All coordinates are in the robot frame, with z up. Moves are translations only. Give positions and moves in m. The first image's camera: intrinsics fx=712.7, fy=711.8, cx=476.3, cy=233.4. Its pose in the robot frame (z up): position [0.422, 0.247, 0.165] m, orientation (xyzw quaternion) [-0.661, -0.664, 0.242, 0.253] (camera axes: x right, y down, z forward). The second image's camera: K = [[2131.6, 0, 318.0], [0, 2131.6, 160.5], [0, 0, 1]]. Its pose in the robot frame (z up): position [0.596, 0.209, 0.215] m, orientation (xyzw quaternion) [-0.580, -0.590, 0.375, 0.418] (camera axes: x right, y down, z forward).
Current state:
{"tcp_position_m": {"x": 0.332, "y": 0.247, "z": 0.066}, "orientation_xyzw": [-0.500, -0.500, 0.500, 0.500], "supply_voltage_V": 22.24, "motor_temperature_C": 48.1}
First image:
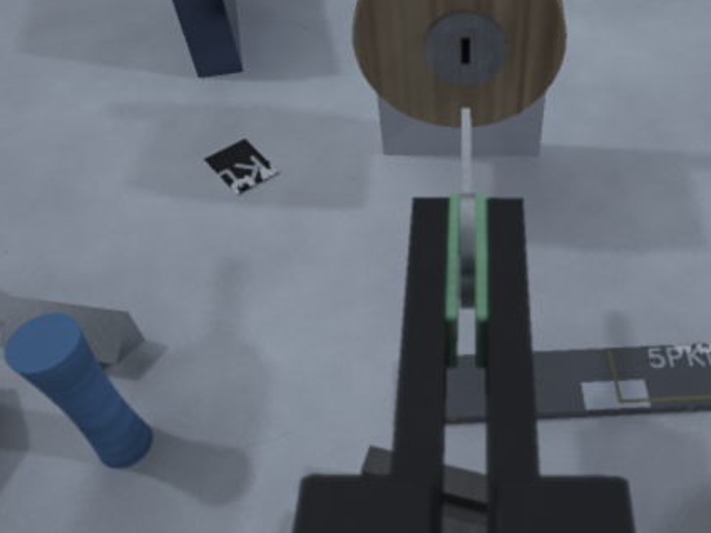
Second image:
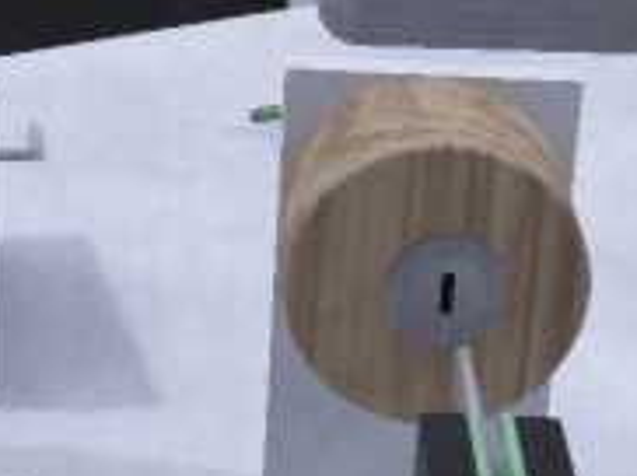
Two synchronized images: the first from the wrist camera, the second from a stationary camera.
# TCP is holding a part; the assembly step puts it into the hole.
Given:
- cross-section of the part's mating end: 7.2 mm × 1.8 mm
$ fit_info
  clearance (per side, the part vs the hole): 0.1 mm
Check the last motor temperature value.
48.1 C

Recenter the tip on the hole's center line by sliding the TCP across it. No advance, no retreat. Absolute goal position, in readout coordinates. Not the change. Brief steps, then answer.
Now at {"x": 0.332, "y": 0.247, "z": 0.066}
Move by {"x": 0.000, "y": 0.000, "z": 0.001}
x: 0.332 + 0.000 = 0.332
y: 0.247 + 0.000 = 0.247
z: 0.066 + 0.001 = 0.067
=> {"x": 0.332, "y": 0.247, "z": 0.067}
